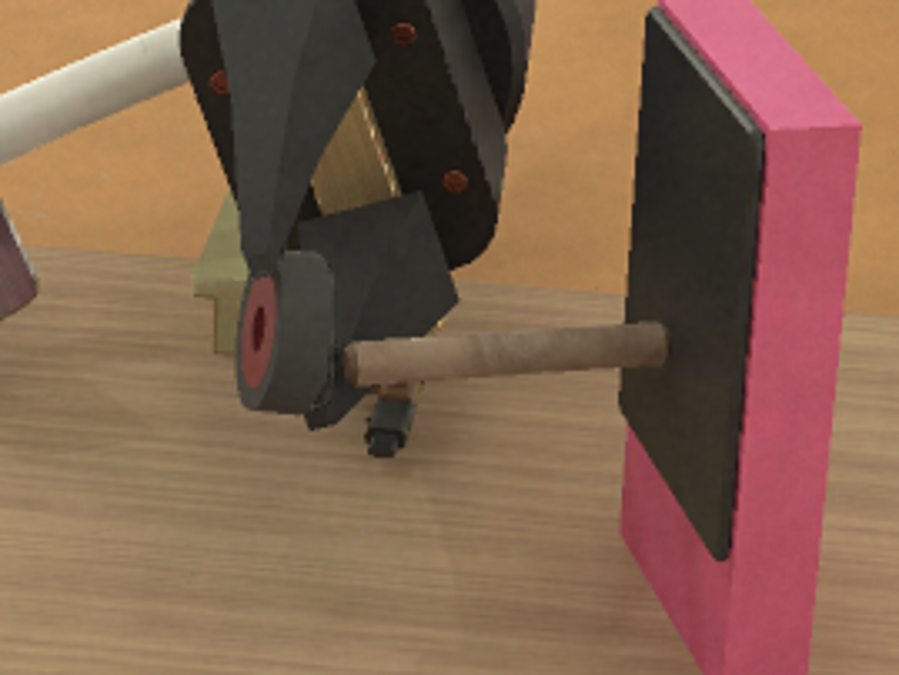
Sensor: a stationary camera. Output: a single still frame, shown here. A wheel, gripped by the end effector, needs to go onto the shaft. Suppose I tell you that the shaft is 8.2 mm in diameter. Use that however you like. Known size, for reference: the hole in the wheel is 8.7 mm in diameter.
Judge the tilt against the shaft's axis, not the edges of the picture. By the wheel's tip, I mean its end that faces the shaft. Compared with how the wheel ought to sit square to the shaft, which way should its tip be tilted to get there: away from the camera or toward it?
Toward it
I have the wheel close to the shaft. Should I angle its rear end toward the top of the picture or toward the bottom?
Bottom
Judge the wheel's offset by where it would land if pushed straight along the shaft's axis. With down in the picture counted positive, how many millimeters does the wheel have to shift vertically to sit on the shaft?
5.9 mm
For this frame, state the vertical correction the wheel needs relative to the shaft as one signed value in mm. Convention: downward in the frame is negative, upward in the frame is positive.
-5.9 mm
